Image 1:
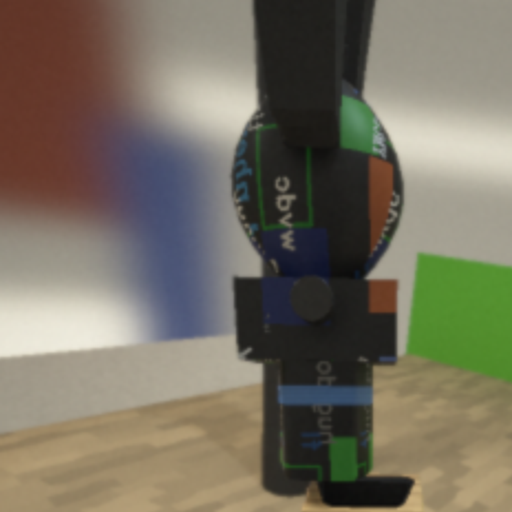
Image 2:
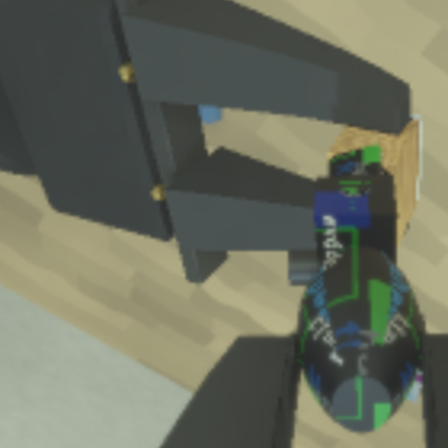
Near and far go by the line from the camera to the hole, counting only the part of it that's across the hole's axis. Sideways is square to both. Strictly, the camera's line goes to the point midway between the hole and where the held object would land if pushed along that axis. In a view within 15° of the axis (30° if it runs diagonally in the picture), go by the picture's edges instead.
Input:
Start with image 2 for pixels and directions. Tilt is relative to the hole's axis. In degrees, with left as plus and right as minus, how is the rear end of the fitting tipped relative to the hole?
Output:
-15.5°
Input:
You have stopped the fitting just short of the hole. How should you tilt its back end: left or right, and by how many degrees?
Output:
Left, 15.5°
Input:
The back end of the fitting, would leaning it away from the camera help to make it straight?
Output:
Yes
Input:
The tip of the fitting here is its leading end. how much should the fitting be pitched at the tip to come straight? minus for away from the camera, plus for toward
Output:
+8.6°
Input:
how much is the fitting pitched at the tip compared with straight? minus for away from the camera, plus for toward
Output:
-8.6°
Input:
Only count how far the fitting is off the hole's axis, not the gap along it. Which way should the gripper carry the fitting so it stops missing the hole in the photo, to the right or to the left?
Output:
It should carry it to the right.
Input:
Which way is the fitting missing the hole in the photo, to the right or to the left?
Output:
It's missing it to the left.
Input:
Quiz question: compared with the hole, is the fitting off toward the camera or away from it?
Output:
Toward it
